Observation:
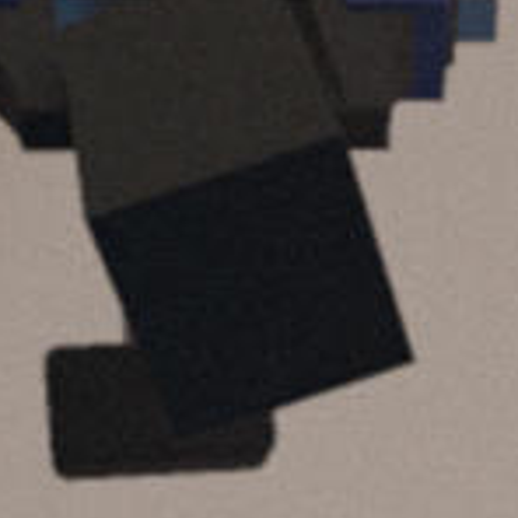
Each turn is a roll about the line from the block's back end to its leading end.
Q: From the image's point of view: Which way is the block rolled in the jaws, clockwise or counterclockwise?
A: Counterclockwise
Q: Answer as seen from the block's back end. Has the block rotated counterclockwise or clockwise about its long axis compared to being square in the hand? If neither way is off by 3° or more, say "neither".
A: Clockwise
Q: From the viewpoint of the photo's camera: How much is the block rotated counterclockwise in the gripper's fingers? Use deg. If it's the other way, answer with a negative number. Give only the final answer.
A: +18.9
